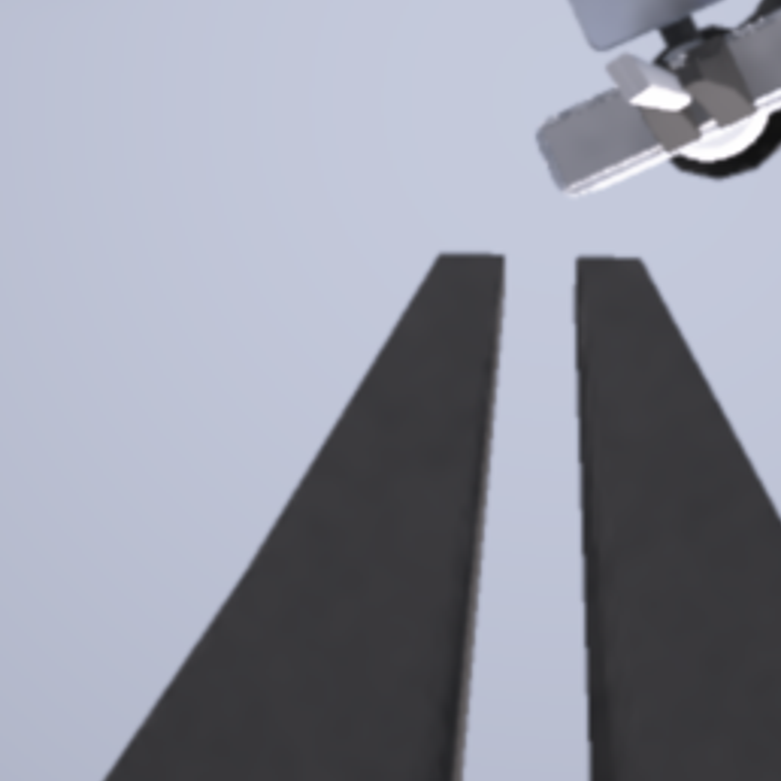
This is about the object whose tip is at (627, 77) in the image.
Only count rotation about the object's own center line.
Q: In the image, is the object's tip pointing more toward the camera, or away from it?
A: Toward
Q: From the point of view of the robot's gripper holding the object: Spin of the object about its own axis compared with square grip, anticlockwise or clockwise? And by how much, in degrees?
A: Clockwise, 8°
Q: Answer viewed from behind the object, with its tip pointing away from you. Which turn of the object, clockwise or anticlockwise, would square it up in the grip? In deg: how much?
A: Anticlockwise, 8°
